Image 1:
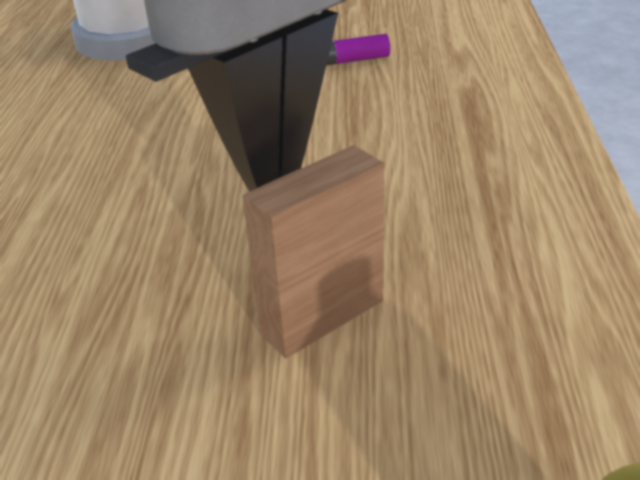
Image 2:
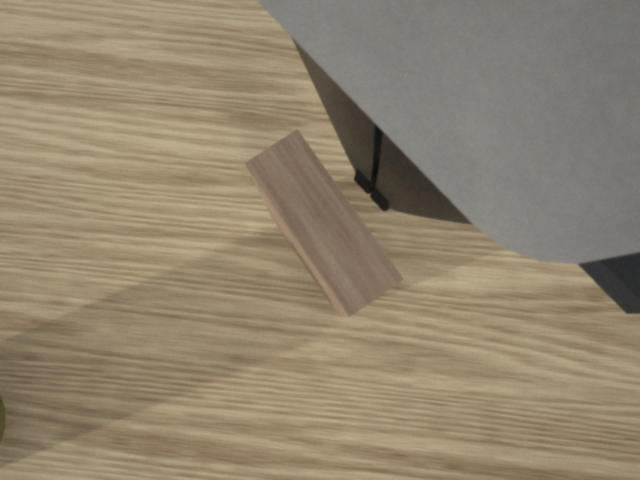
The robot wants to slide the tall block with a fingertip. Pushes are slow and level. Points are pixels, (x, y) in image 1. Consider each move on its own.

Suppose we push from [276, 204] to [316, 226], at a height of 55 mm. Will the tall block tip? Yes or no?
Yes

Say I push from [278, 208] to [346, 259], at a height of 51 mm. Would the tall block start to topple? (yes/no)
yes
